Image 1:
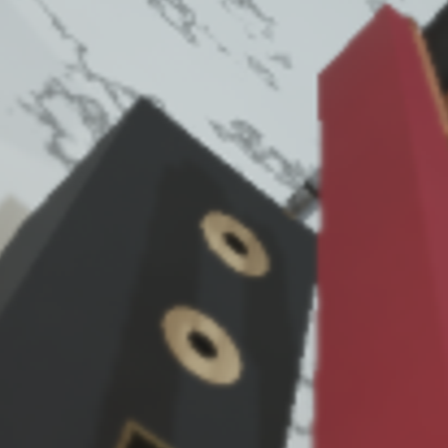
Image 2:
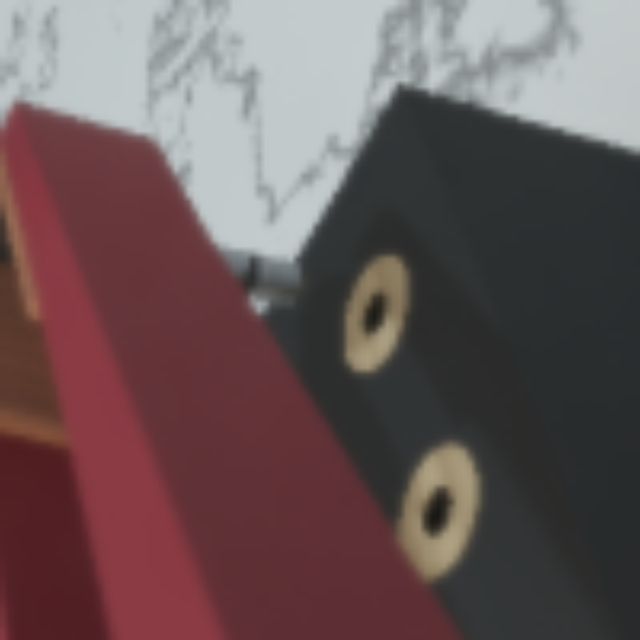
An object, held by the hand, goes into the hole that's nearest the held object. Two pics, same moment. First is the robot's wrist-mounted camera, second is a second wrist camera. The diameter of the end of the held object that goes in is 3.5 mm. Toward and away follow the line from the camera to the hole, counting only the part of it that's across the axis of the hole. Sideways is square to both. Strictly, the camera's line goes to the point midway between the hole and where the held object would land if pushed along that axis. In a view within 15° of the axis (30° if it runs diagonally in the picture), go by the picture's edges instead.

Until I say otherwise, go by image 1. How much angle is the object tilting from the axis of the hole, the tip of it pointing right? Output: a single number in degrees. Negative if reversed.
2
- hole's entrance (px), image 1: [235, 244]
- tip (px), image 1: [293, 214]
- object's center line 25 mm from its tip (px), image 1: [432, 64]
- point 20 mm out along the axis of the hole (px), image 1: [344, 137]
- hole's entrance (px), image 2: [375, 313]
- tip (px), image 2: [297, 285]
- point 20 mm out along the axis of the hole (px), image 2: [158, 260]
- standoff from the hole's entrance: 8.7 mm
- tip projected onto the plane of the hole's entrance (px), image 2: [390, 307]
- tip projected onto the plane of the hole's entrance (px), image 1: [246, 259]
